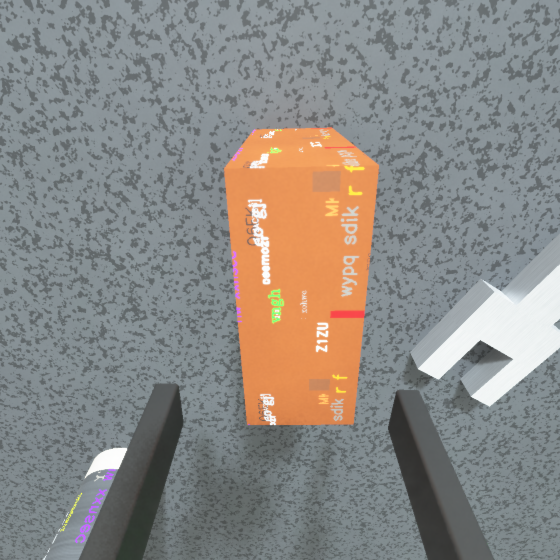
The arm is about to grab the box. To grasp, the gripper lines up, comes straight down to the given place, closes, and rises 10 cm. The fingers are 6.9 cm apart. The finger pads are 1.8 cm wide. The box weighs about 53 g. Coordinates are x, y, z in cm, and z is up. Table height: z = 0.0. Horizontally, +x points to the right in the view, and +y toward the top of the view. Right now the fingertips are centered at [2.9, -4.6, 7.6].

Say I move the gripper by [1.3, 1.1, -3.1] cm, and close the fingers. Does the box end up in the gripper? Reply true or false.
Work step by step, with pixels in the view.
Open fingertips: [230, 323] and [407, 328]
Their height above the table: 4.6 cm
Way in: clear.
The fingers overlap it by 4.0 cm from their tips.
Width at the pads: 3.4 cm
Once gripped, the pads press on it about 5° from head-on.
Weight: about 53 g
Center of mass: [296, 253], 3.2 cm horizontally from the middle of where it's gripped
The pads can hold that.
Answer: true

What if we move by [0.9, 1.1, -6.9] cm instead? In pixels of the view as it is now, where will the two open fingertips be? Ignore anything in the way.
[233, 278] and [376, 282]

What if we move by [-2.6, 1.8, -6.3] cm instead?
[155, 270] and [305, 274]
